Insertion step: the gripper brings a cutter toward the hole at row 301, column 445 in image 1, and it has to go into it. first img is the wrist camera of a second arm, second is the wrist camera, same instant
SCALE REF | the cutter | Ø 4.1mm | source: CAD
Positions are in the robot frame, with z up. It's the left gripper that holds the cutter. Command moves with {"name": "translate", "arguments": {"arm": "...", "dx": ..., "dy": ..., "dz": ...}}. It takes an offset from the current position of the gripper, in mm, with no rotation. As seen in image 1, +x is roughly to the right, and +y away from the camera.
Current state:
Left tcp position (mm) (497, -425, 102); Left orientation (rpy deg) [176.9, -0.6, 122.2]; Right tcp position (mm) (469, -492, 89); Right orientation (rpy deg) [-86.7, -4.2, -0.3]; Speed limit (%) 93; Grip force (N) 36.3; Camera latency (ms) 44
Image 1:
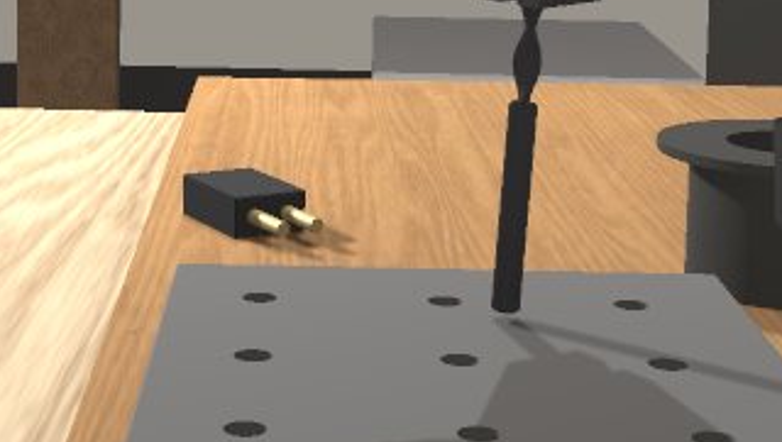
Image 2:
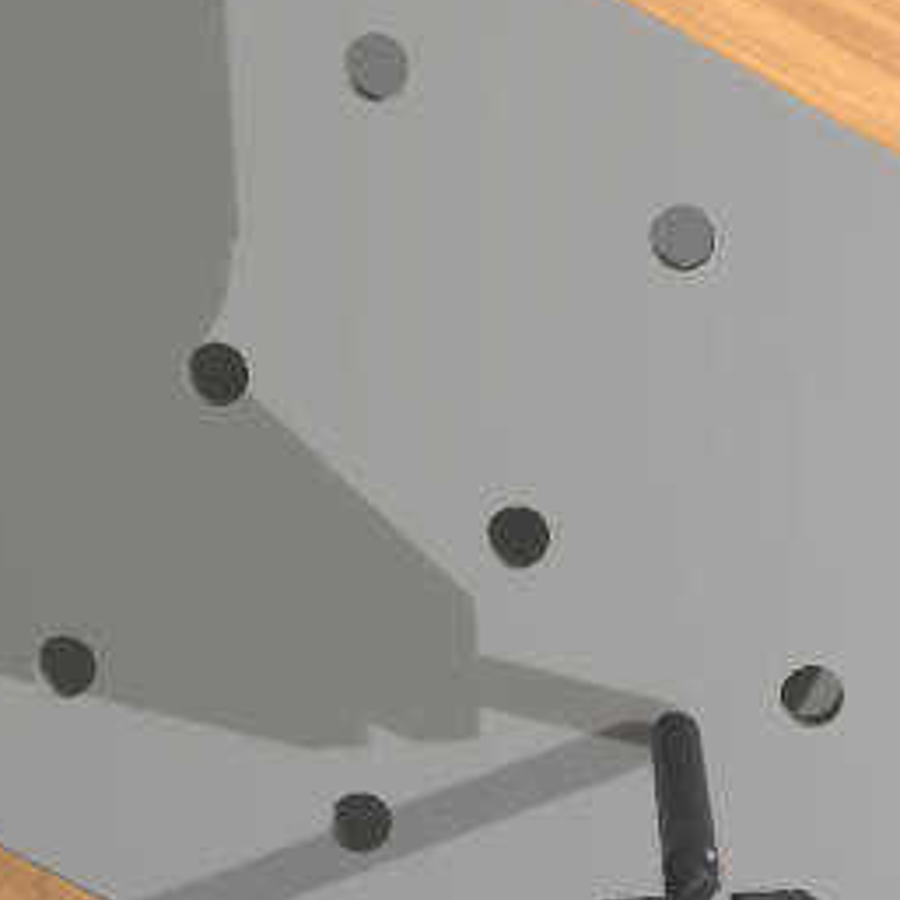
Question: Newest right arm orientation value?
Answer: [-86.7, -4.2, -0.3]

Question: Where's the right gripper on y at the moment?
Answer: -492 mm
